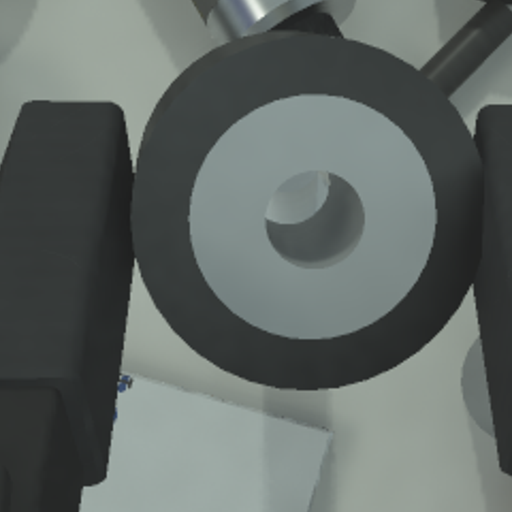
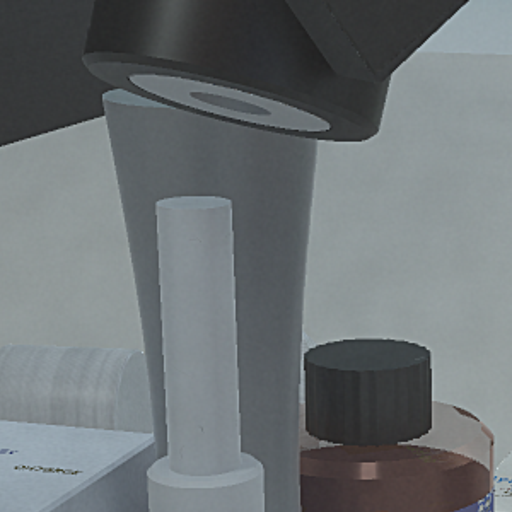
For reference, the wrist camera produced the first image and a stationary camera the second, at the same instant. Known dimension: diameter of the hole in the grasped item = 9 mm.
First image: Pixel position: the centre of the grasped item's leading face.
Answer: [288, 183]
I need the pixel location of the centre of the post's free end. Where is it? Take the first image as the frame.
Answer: [286, 158]
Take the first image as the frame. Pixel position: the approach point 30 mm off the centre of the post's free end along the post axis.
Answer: [281, 87]
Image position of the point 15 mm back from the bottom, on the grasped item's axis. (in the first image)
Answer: [306, 207]
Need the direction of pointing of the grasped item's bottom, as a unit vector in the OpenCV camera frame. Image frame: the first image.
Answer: [-0.21, -0.26, 0.94]
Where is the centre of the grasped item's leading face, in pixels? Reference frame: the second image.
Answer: [230, 103]
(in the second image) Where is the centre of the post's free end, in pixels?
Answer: [193, 202]
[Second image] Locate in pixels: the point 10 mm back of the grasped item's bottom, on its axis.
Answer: [250, 13]
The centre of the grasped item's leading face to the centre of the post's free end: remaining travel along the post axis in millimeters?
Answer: 10.2 mm
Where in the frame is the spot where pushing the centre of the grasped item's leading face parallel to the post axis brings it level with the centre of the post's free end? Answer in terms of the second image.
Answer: [233, 197]
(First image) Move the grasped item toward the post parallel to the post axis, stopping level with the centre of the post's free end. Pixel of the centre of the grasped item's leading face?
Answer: [289, 200]
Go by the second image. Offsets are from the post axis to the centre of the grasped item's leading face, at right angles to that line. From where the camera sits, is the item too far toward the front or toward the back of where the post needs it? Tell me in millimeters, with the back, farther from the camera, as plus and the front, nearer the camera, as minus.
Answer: +2.4 mm
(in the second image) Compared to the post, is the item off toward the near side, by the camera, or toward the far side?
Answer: Toward the far side, 2.4 mm.
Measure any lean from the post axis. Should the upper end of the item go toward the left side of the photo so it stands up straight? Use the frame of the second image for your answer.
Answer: Yes
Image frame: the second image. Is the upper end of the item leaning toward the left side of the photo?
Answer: No
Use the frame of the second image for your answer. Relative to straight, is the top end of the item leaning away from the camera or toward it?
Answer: It leans 15.4 degrees away from the camera.
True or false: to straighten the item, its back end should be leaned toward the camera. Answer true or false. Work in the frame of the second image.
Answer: true
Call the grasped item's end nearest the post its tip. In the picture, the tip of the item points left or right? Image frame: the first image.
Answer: left
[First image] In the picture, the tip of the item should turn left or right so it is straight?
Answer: right
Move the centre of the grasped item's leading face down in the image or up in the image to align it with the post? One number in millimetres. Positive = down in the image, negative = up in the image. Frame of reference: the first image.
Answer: -4.9
